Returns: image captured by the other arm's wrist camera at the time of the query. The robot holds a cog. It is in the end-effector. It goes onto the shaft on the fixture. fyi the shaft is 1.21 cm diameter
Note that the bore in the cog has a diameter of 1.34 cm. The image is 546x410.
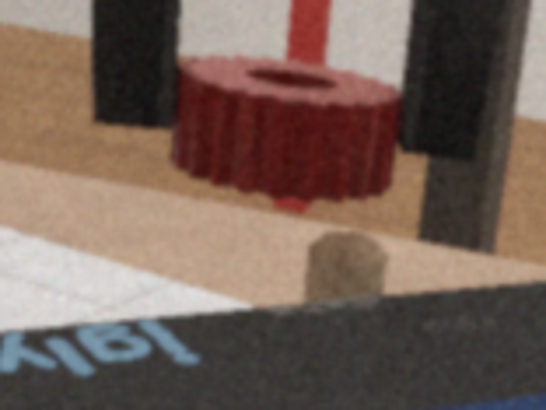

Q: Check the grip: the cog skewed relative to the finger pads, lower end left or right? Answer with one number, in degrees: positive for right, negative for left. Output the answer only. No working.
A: -1

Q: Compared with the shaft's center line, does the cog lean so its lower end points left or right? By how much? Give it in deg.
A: Left, 1 degree

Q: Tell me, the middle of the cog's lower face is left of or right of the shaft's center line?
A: Left

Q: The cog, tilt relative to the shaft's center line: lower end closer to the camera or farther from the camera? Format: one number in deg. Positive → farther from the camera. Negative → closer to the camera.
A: -2

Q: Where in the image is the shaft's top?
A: (349, 239)

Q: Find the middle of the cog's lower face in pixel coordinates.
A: (281, 172)

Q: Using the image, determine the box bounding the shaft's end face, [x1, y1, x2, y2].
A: [322, 230, 376, 248]

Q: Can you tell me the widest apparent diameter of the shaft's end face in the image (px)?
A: 54 px

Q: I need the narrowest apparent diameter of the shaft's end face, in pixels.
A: 17 px

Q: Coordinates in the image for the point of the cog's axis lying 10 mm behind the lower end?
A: (289, 104)

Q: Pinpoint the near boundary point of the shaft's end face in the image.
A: (349, 247)

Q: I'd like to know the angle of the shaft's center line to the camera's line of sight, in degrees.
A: 72 degrees

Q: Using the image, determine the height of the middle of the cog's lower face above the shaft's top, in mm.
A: 9 mm

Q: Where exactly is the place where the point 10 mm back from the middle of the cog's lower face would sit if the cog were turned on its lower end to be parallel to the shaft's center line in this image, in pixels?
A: (287, 105)

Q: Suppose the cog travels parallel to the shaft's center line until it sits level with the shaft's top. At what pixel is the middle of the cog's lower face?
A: (276, 228)
